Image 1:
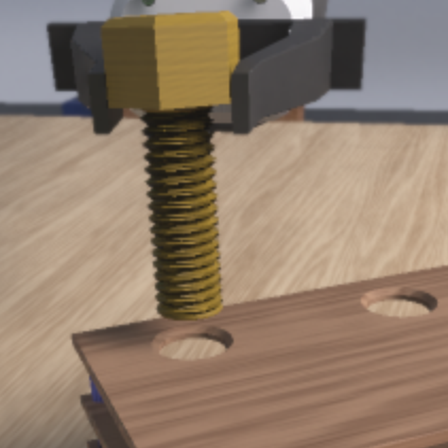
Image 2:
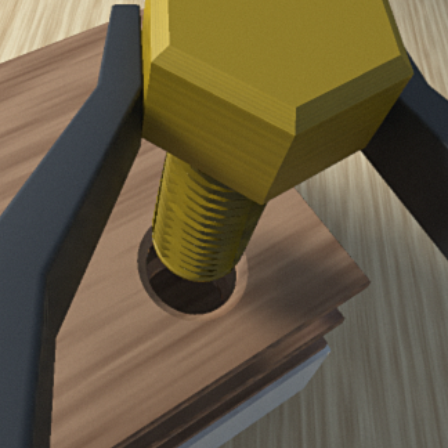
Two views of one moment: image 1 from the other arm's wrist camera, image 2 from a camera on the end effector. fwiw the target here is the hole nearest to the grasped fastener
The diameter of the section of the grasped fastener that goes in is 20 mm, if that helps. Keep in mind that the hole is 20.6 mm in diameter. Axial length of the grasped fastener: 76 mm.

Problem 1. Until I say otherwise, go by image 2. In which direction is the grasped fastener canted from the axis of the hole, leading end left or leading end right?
Left
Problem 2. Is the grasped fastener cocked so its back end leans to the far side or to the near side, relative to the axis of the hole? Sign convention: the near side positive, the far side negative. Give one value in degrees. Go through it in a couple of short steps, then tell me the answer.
If it were straight, the grasped fastener would be seen about 26° from end-on
It's seen about 23° from end-on
Its back end leans 26 - 23 = 3° to the near side, so its leading end points to the far side
So: 3
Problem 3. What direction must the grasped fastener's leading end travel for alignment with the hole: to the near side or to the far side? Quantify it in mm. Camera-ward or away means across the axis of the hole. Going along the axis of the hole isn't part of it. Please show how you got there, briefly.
Image 2: leading end at (196, 235), hole at (192, 262)
Image 1: leading end at (189, 310), hole at (192, 341)
Let g be the gap along the axis, d the offset away from image 2's camera, and s the offset to the right in image 2
s ≈ -0.4 mm
In image 2 it looks 5.5 mm out along the axis: 0.41 g + 0.91 d = 5.5
In image 1 it looks 9.0 mm out along the axis: 0.91 g - 0.37 d + 0.2 s = 9.0
Solving: g = 10.5 mm, d = 1.3 mm
So: Near side, 1.3 mm
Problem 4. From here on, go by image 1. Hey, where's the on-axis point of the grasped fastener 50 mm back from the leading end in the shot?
(177, 127)
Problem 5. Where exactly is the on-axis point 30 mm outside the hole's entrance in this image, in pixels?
(186, 243)
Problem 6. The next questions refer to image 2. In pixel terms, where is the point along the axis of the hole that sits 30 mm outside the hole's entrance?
(207, 195)
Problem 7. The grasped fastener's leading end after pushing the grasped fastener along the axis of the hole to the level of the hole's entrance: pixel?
(191, 257)
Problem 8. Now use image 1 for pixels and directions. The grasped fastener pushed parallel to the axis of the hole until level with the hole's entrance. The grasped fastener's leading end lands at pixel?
(191, 343)
